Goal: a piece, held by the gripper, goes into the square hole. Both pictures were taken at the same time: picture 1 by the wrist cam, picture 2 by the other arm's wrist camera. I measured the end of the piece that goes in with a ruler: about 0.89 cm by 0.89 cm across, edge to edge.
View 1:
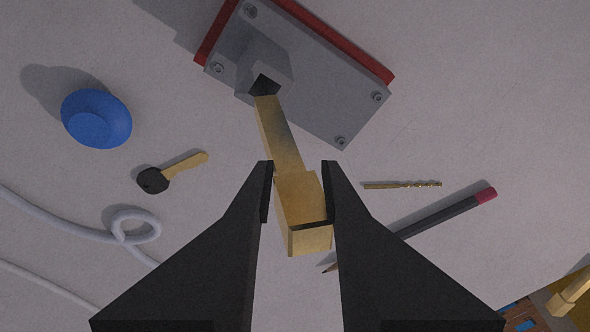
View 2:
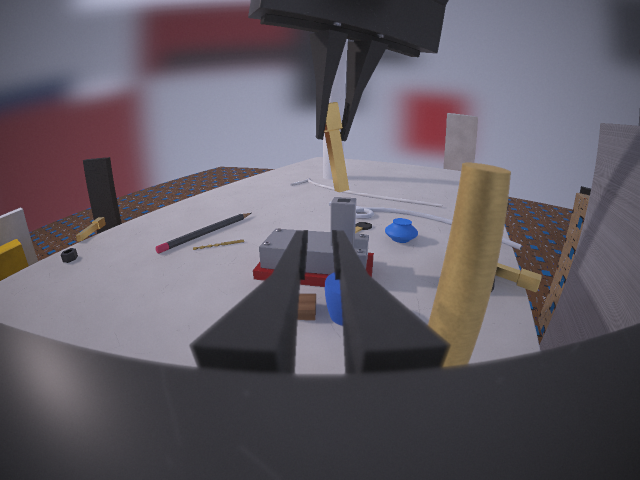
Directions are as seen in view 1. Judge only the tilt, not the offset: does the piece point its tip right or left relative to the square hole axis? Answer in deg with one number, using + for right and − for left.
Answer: -8
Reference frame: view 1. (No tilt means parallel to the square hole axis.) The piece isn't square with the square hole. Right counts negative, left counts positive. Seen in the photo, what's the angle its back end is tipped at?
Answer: -8°
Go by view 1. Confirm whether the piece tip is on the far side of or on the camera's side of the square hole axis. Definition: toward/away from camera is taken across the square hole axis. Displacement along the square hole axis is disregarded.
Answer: Far side
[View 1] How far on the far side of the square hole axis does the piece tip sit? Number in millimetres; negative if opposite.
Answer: 3.6
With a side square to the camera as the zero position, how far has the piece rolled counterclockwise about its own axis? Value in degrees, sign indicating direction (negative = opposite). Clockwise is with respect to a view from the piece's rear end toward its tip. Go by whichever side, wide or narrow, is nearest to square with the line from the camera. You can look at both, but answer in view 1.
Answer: -14
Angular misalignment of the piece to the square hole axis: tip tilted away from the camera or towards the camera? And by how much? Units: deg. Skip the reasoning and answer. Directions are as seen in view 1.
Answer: 5° towards
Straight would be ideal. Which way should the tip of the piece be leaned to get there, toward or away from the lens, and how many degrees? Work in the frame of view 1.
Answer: Away from the lens, 5°
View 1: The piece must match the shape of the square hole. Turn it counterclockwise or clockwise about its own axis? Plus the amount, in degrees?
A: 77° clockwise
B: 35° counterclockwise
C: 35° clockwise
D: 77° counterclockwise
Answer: C
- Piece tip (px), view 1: [265, 105]
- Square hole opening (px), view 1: [264, 89]
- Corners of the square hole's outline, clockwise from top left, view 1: [260, 72], [281, 86], [268, 105], [247, 93]
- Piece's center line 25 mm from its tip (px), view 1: [278, 142]
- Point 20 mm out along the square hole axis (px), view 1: [265, 111]
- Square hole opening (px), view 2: [343, 200]
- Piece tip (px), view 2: [342, 190]
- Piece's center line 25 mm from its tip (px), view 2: [336, 159]
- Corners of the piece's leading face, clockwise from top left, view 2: [334, 191], [344, 188], [349, 189], [339, 192]
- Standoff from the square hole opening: 7.3 mm
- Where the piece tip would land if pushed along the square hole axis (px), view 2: [341, 199]
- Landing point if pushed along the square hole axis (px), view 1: [265, 97]
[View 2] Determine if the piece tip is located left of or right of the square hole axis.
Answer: Left
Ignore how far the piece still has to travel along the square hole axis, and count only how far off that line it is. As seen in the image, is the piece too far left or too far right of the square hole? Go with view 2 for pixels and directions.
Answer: Too far left
